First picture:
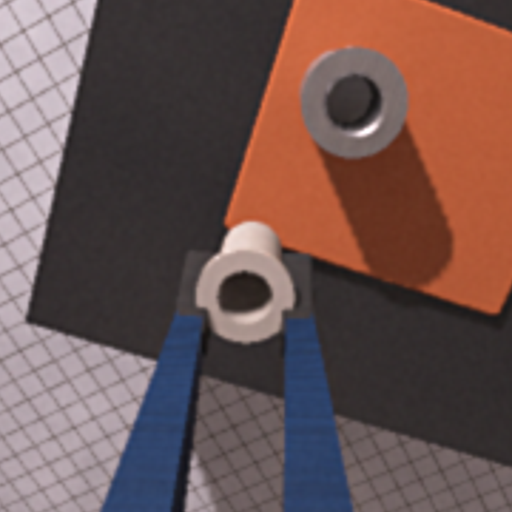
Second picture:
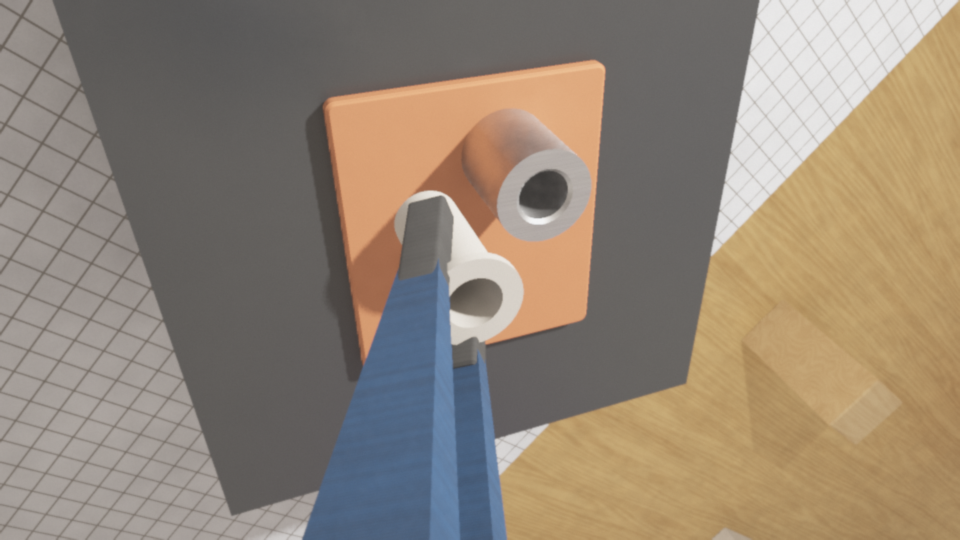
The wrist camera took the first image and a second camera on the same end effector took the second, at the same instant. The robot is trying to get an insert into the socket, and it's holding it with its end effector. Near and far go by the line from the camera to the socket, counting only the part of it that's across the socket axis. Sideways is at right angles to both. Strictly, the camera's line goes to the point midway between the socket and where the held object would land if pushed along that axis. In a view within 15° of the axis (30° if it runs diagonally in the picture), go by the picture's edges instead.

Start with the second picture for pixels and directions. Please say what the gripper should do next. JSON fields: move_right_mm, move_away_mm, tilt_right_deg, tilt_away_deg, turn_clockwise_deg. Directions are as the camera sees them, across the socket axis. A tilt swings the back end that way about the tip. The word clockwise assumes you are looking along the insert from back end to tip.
{"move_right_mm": 25.6, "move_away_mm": 31.6, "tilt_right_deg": 0, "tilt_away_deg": 0, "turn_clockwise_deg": 0}
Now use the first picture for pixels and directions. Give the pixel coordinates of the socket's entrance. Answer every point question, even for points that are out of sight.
(354, 104)
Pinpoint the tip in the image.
(252, 250)
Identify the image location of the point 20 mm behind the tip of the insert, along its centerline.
(248, 278)
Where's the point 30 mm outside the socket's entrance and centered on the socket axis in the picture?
(369, 114)
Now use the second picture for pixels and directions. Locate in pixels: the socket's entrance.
(545, 197)
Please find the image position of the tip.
(426, 220)
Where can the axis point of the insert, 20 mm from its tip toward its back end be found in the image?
(455, 270)
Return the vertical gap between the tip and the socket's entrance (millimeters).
22.9 mm
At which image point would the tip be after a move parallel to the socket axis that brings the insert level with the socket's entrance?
(399, 174)
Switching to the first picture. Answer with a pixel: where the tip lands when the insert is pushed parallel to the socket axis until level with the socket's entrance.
(256, 226)
